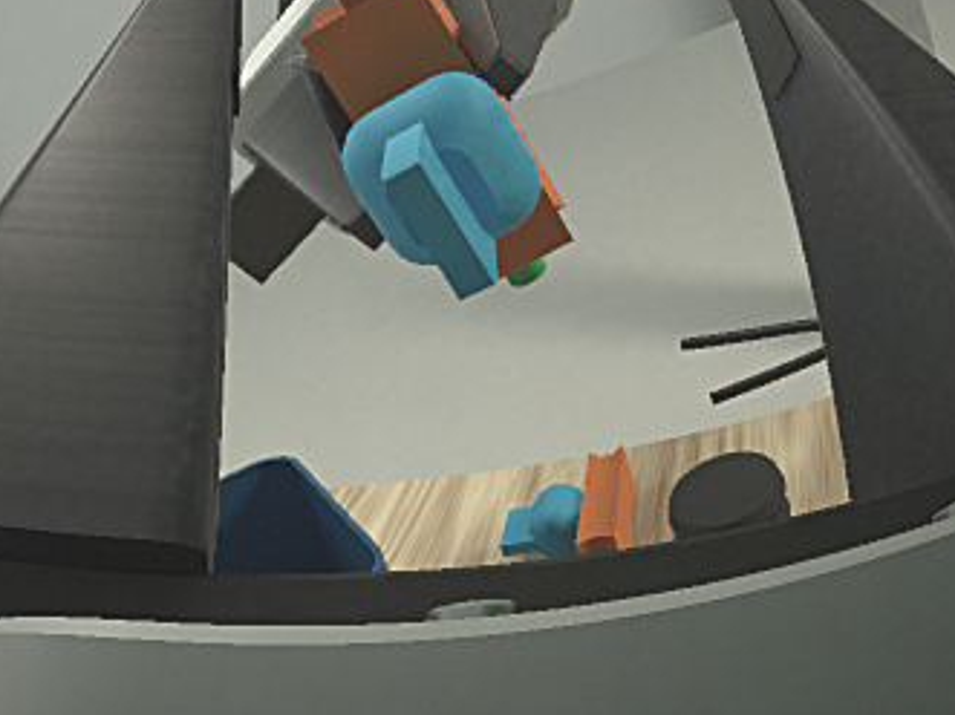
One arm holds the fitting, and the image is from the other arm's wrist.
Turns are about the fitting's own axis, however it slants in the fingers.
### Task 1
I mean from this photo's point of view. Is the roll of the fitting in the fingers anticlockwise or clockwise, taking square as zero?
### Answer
clockwise

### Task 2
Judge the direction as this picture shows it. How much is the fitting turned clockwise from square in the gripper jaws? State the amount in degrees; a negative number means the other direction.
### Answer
19

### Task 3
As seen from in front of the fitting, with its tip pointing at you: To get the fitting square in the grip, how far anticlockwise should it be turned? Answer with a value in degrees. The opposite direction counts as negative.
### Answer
19

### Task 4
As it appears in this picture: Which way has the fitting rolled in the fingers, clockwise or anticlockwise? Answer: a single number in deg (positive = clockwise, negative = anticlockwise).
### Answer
19
